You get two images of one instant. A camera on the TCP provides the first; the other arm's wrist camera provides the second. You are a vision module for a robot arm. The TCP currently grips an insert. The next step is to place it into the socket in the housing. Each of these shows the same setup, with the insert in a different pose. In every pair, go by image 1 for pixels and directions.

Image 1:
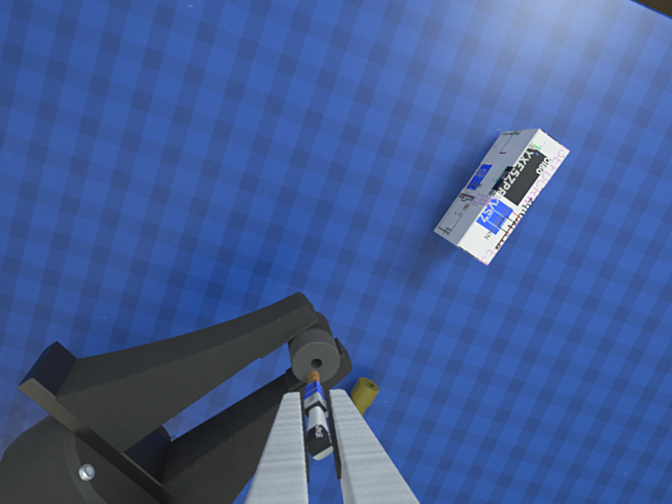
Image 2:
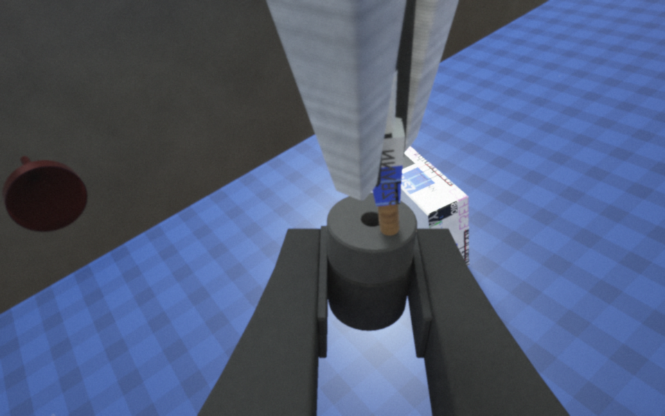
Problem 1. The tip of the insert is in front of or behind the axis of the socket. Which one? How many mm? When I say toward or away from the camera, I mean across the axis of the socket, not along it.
Behind, 4.0 mm

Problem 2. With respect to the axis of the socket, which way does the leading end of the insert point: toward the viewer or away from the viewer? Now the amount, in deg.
Away, 6°

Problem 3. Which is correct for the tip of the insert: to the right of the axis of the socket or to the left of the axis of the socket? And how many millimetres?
Left, 1.8 mm

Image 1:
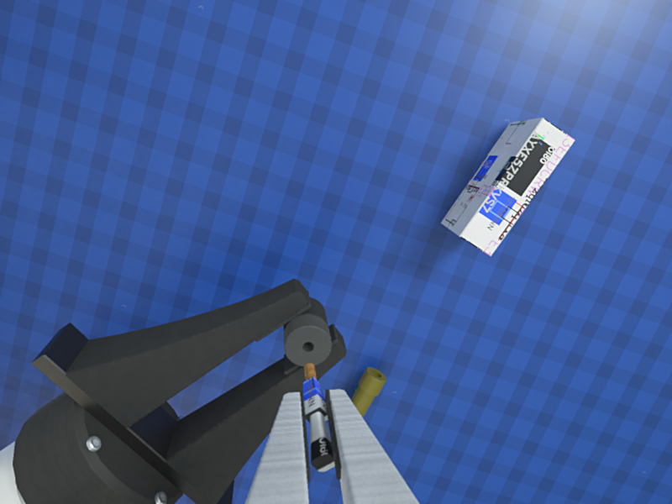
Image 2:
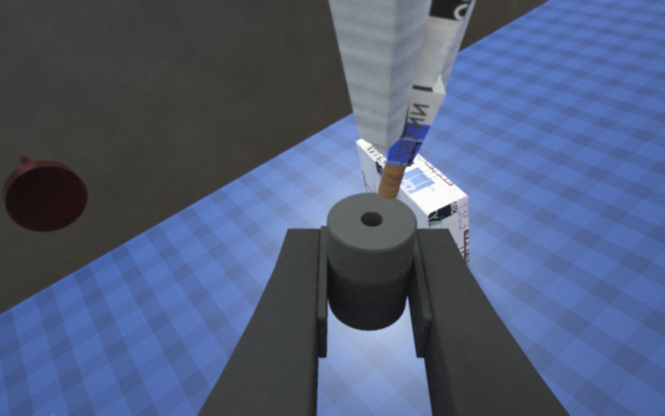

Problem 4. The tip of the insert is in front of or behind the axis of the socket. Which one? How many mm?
Behind, 2.9 mm

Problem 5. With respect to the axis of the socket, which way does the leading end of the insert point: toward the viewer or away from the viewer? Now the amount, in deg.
Toward, 9°

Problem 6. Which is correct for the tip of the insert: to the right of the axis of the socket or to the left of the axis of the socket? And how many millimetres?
Left, 0.5 mm

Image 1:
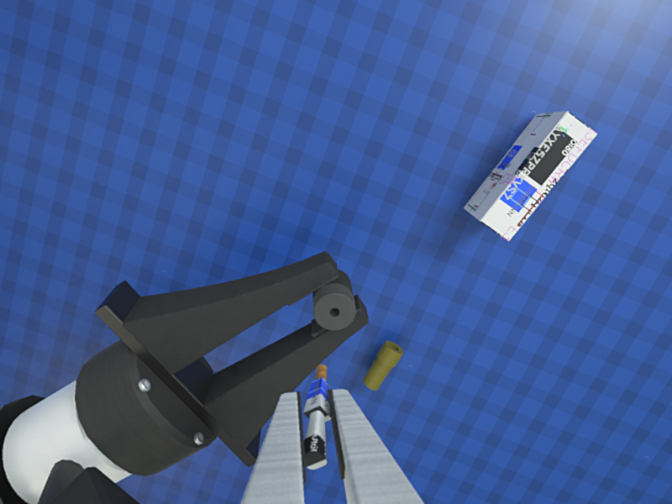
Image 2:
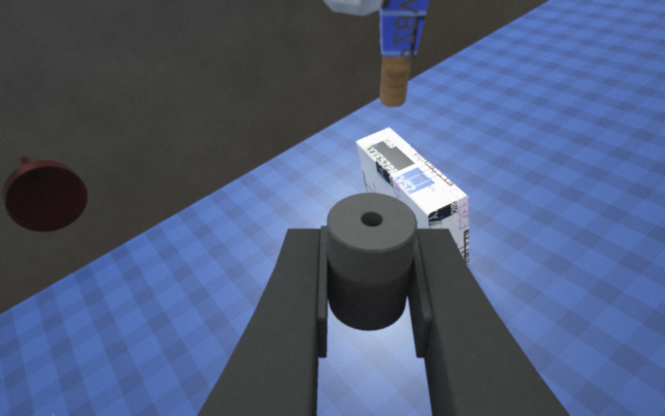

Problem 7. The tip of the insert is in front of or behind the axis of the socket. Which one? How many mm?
Behind, 4.6 mm

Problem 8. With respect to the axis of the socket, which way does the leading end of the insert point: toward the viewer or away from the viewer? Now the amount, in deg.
Toward, 3°

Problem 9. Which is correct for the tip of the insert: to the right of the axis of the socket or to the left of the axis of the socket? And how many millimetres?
Left, 6.3 mm
